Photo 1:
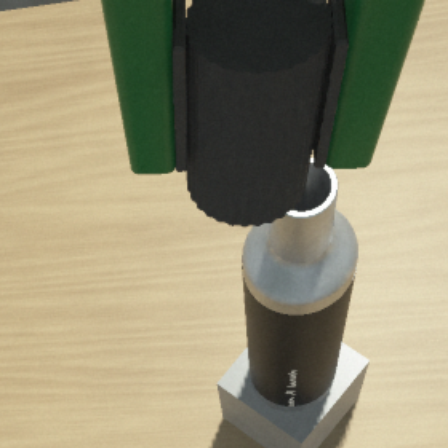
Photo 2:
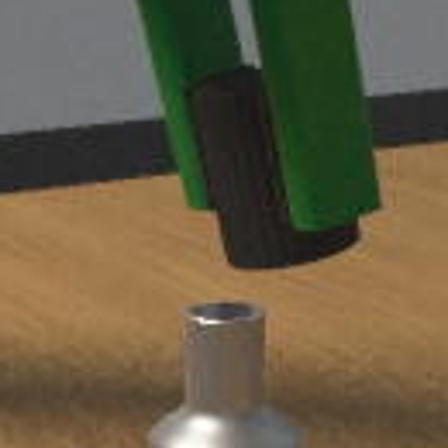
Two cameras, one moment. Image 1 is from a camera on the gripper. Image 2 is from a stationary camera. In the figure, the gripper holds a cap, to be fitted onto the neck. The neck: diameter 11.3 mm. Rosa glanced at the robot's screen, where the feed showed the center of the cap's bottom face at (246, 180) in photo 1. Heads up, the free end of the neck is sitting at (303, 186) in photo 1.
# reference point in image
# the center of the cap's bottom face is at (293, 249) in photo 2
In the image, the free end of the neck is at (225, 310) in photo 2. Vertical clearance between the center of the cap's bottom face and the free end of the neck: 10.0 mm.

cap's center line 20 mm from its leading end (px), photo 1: (256, 48)
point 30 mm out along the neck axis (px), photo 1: (313, 25)
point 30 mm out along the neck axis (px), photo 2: (223, 95)
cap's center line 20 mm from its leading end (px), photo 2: (264, 105)
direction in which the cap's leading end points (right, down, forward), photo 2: [0.19, 0.92, 0.34]
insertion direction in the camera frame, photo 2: [-0.01, 0.94, 0.33]
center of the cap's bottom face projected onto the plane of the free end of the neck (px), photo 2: (293, 320)
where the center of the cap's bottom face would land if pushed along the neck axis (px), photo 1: (248, 221)
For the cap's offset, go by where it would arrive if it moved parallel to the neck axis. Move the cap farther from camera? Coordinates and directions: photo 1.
Yes
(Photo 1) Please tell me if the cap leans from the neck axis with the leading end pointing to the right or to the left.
left
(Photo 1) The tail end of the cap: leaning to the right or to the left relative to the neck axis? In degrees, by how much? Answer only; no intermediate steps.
right, 5 deg
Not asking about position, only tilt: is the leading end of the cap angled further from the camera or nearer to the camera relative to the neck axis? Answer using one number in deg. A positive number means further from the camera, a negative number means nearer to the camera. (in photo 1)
-10
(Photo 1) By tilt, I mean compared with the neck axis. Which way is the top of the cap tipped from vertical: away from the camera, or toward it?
away
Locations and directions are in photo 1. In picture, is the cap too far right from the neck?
No
